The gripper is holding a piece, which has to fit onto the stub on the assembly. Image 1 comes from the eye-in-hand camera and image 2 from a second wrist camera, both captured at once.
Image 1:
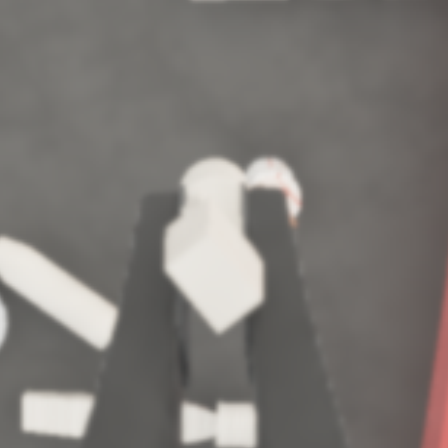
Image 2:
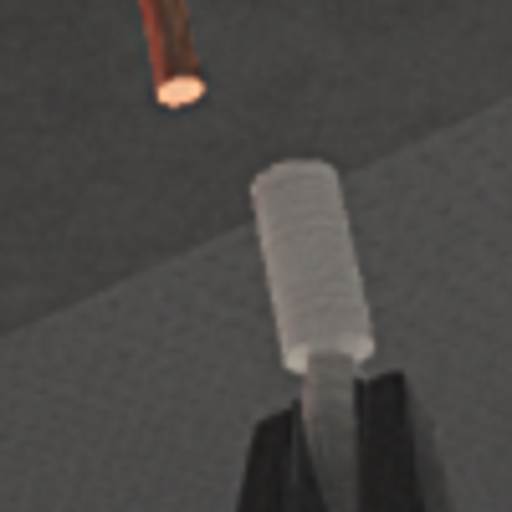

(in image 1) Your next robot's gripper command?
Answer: Swing the piece's rear end 3° toward the top of the picture, pivoting on its leading end. Move the piece 9.6 mm to the right and 5.9 mm toward the bottom of the picture. Then guide it straight on.
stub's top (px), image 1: (277, 224)
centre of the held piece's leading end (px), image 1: (214, 193)
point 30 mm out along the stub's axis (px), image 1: (282, 246)
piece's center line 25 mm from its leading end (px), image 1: (214, 218)
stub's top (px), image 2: (180, 91)
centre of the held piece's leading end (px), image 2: (293, 181)
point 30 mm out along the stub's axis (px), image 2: (228, 316)
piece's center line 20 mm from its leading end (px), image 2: (325, 333)
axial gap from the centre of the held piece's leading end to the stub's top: 13.7 mm
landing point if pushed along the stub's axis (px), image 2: (269, 85)
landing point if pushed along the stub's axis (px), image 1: (217, 186)

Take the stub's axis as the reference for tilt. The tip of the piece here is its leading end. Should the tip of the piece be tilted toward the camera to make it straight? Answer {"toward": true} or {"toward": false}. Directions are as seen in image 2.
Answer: {"toward": true}

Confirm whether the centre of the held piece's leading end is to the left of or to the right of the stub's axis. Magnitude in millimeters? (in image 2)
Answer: 10.8 mm right

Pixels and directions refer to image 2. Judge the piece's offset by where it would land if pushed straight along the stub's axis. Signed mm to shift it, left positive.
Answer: 10.8 mm
